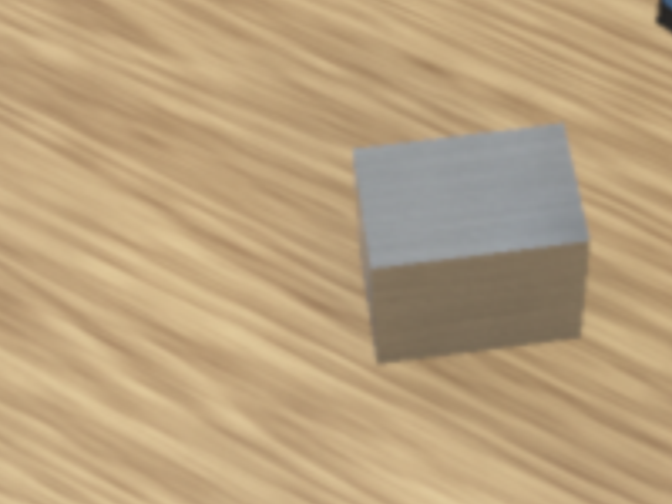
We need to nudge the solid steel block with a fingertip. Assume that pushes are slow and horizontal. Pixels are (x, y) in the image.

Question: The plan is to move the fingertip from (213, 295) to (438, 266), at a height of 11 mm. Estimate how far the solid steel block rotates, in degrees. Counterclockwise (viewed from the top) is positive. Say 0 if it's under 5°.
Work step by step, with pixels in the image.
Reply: In the image, it goes mostly right.
The center of mass is at (469, 245). Projected to the push's height, it's at (468, 263).
The push's line passes through the center of mass.
Pushing right, through the center of mass, slides it with almost no turn.
Answer: 0
